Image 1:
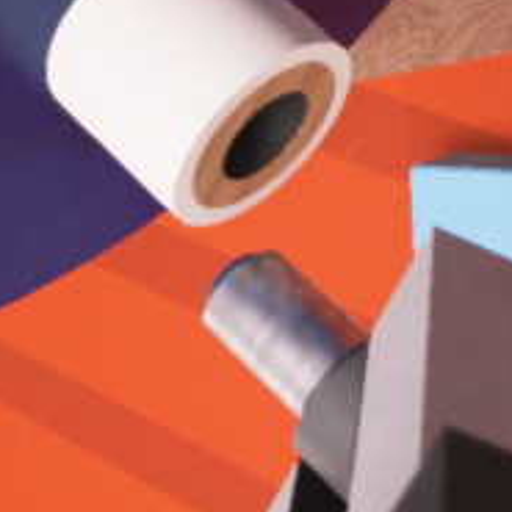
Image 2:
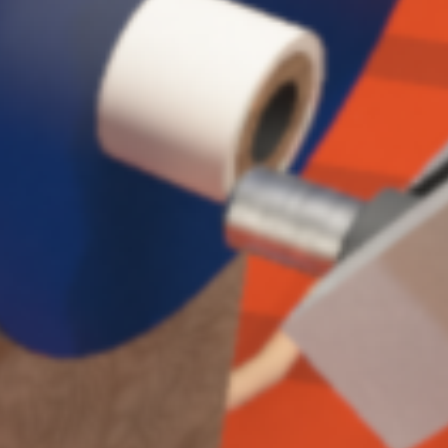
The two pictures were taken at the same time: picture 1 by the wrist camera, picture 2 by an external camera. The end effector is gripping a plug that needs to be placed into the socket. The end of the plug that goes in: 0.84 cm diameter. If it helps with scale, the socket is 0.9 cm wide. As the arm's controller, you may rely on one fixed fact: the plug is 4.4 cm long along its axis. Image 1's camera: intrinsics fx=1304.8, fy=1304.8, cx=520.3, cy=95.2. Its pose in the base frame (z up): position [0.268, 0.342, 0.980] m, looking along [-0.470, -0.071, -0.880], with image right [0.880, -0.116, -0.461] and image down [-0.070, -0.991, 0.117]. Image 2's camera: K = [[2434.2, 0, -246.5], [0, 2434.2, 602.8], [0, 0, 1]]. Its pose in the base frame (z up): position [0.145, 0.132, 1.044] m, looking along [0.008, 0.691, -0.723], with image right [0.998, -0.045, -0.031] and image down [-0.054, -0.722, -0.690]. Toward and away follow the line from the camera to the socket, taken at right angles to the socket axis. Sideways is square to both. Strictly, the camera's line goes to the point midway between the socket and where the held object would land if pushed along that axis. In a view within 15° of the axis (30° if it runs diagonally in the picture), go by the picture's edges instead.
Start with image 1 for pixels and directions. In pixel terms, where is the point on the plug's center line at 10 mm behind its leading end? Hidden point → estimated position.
[316, 358]
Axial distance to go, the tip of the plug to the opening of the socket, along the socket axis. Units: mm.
3.5 mm
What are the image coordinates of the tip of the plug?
[234, 279]
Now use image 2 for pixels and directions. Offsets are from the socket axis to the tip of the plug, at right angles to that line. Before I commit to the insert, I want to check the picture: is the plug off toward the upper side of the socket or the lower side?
It's off toward the lower side in the picture.
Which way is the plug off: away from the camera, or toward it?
toward
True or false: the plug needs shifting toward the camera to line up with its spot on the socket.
False
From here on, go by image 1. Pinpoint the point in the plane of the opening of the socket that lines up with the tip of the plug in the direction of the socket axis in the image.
[206, 252]
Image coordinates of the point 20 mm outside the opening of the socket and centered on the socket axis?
[446, 302]
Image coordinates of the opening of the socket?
[266, 135]
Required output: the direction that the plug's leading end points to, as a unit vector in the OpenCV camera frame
[-0.73, -0.58, 0.35]
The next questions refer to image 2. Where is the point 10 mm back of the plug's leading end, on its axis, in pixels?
[329, 235]
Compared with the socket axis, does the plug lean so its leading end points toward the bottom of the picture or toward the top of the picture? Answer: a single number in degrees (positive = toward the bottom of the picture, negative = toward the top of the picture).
3
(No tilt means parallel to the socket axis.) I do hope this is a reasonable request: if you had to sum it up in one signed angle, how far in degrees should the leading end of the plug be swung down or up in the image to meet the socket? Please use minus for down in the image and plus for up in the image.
+3°
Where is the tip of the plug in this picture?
[236, 202]
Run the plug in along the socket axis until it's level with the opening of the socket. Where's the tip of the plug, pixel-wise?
[205, 189]
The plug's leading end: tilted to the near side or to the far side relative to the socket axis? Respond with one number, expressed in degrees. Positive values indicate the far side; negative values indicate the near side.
-1
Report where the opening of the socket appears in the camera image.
[274, 122]
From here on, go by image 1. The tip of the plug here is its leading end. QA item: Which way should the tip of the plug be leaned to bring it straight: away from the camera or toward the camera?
The tip should be leaned 3° toward the camera.
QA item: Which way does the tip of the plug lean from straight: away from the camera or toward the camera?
The tip leans 3° away from the camera.
